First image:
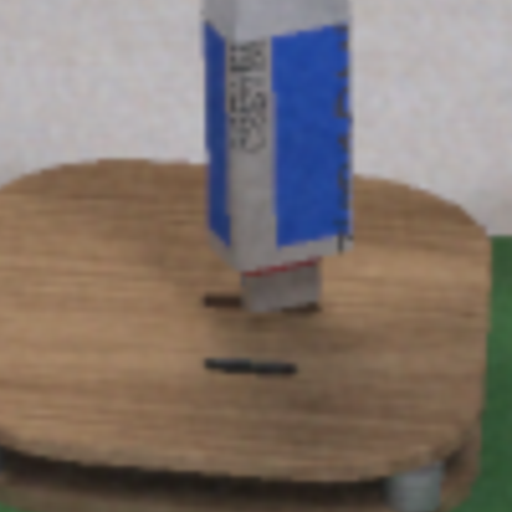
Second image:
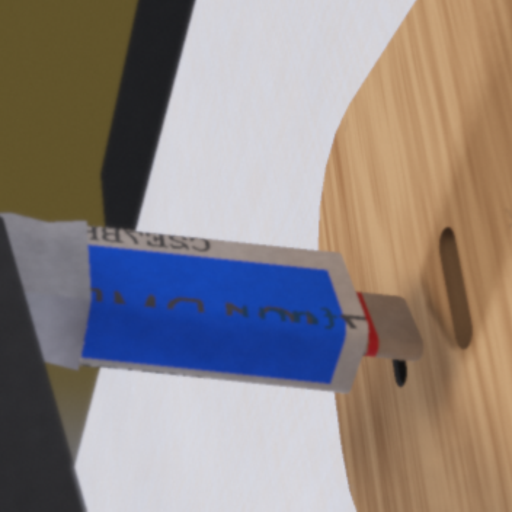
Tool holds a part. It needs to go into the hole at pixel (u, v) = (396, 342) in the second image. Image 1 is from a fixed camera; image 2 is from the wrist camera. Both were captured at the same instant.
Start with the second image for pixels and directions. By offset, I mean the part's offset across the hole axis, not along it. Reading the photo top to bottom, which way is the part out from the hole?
Toward the top
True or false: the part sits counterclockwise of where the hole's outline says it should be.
True.
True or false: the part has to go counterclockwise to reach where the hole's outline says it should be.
False.
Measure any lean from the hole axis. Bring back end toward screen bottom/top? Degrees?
Toward screen bottom, 2.6°
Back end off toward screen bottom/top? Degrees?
Toward screen top, 2.6°
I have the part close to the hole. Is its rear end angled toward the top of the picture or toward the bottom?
Top
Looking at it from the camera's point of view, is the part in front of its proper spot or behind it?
front
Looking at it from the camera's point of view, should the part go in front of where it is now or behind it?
behind
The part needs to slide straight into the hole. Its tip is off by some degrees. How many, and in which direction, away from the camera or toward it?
1.8 degrees, toward the camera.
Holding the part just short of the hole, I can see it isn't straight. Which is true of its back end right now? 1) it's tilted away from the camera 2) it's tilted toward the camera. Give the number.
1
